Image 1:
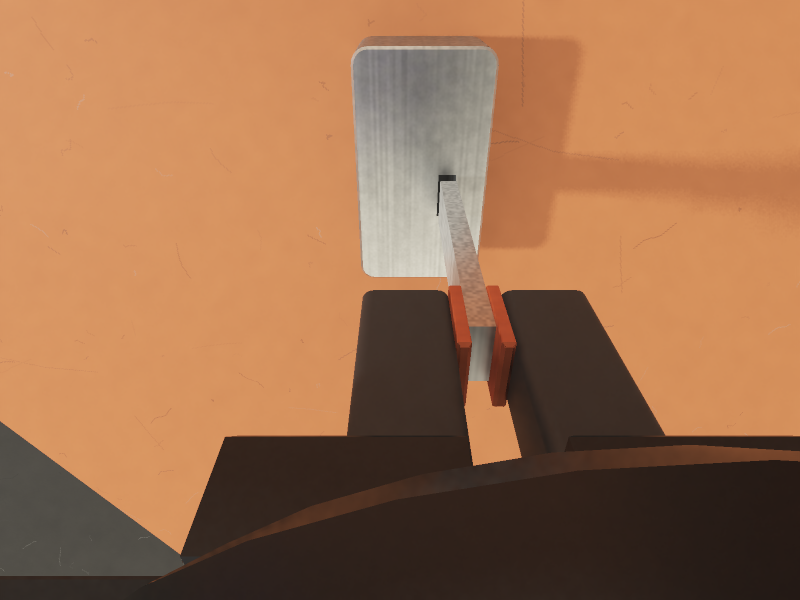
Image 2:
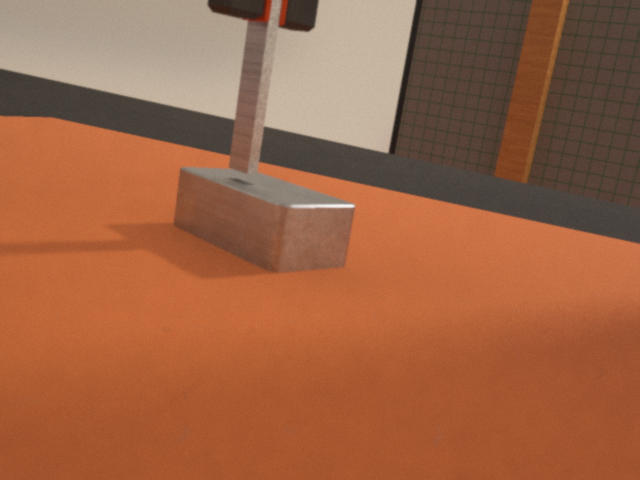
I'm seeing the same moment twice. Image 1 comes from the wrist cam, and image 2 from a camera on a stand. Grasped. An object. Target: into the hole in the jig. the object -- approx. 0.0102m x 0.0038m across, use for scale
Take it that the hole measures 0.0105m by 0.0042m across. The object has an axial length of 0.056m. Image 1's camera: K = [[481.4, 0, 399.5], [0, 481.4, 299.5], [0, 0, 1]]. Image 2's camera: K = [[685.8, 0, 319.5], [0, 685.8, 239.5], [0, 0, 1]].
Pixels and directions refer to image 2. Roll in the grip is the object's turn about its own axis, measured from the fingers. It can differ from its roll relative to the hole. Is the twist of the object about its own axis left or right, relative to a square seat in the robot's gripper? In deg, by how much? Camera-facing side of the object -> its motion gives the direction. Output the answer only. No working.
0°
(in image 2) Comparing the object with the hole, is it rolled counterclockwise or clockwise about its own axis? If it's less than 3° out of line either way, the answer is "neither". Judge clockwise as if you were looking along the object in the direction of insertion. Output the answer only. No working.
neither
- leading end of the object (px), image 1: [447, 201]
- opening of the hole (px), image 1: [446, 196]
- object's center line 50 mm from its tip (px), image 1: [473, 330]
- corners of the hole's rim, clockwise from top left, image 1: [438, 175], [456, 175], [453, 216], [436, 216]
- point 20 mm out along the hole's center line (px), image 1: [453, 232]
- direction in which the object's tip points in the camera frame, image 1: [0.00, -0.56, 0.83]
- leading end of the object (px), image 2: [242, 170]
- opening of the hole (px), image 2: [241, 181]
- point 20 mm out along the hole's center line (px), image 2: [249, 118]
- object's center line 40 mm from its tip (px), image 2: [260, 41]
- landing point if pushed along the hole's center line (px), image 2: [241, 181]
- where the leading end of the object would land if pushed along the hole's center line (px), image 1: [446, 196]
